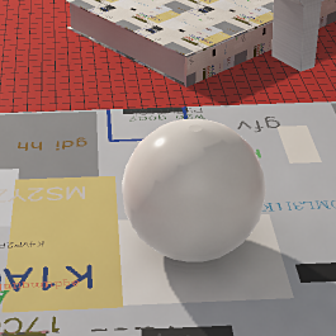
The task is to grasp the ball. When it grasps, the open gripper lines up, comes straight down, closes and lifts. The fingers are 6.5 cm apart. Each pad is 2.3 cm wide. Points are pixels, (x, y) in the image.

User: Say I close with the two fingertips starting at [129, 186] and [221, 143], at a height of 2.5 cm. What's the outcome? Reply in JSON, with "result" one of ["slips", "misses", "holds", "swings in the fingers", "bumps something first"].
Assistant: {"result": "bumps something first"}
